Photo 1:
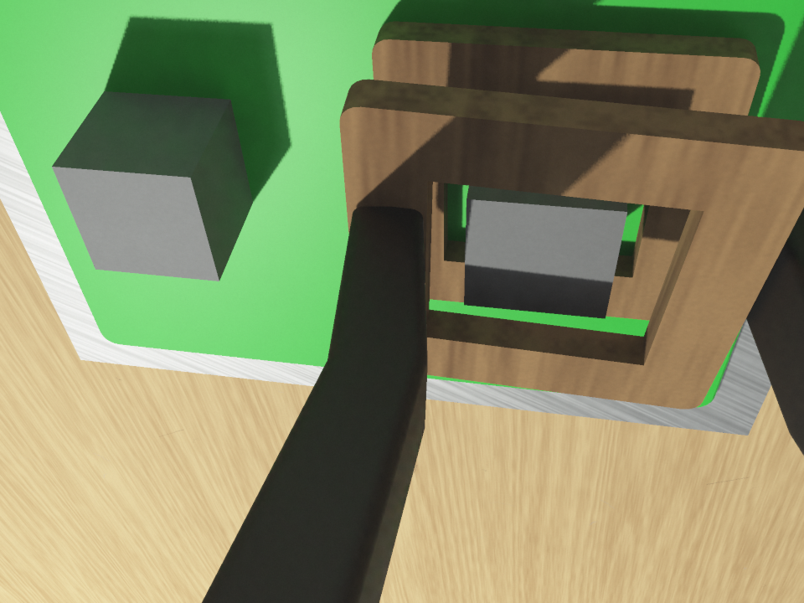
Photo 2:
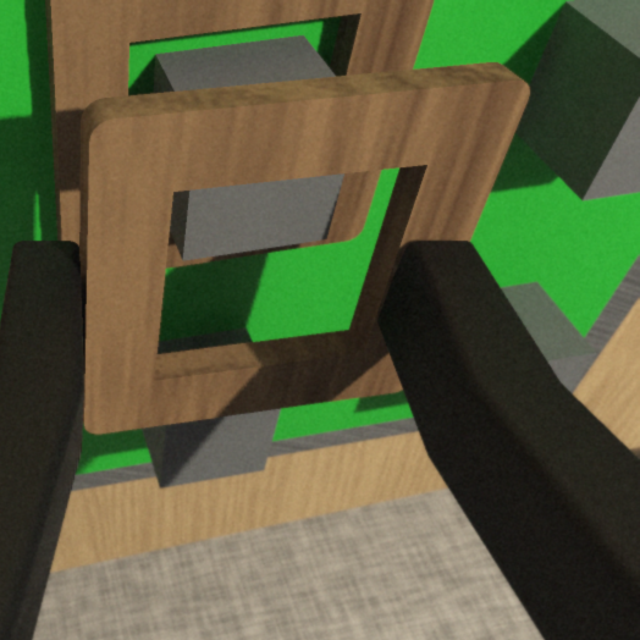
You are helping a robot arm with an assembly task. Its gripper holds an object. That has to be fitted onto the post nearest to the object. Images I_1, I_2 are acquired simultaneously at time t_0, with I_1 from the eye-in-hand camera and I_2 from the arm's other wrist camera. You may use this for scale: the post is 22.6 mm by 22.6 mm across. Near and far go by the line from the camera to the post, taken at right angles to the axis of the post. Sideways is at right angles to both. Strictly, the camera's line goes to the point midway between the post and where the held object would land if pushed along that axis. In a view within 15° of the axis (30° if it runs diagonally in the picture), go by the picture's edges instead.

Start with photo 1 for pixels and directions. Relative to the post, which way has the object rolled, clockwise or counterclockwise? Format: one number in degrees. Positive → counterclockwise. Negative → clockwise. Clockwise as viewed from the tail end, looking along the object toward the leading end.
-2

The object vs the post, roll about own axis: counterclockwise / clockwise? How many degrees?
clockwise, 2°

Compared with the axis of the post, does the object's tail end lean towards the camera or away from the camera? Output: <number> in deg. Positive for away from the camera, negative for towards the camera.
5

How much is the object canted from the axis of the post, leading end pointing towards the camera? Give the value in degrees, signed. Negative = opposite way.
5

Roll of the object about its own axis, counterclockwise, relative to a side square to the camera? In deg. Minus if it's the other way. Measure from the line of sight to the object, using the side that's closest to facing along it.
-4

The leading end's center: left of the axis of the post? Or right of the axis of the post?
right

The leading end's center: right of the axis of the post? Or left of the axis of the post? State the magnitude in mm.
right, 1.2 mm

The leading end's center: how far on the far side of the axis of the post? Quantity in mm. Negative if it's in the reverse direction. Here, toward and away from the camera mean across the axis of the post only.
-7.6
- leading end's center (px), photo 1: (548, 252)
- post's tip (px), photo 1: (539, 262)
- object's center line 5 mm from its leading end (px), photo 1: (546, 280)
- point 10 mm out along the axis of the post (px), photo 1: (535, 310)
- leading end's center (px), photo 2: (265, 258)
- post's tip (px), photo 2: (266, 190)
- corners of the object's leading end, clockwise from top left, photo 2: (80, 98), (511, 59), (393, 367), (77, 411)
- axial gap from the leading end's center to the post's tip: 5.7 mm
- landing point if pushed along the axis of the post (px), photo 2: (252, 232)
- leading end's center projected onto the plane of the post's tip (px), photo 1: (550, 225)

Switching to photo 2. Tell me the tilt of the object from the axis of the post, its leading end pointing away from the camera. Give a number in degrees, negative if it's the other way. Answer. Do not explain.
4

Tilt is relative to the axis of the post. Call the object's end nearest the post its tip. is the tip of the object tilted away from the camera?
yes
